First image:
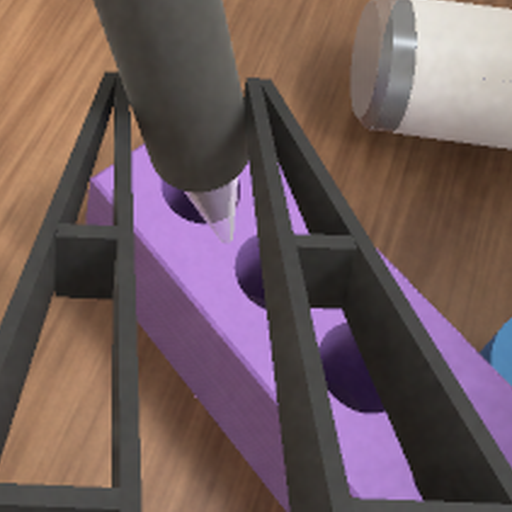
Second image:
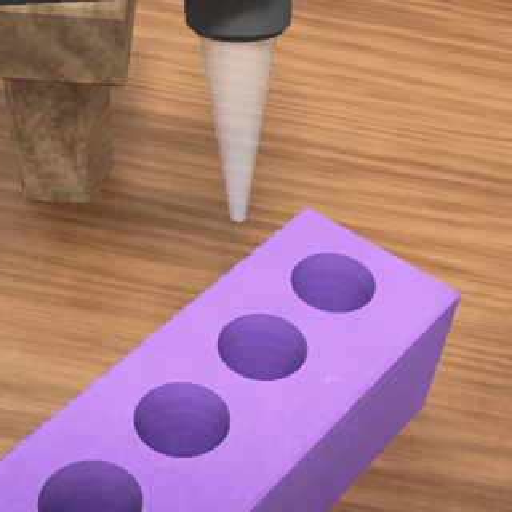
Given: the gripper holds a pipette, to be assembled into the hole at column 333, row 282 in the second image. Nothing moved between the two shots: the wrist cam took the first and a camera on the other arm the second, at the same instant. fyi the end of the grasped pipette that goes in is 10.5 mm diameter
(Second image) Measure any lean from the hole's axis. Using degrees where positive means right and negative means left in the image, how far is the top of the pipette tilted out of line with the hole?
-5°
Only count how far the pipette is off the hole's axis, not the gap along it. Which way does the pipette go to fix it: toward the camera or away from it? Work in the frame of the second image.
Away from the camera, 6.7 mm.
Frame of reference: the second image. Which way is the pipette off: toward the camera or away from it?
Toward the camera, 6.7 mm.
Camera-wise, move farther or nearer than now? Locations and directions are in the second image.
Farther
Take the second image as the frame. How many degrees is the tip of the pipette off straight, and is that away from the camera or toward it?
15°, toward the camera
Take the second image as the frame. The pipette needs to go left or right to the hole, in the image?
Right
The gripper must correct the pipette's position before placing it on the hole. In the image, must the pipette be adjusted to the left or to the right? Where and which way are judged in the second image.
To the right
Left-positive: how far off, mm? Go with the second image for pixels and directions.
15.9 mm
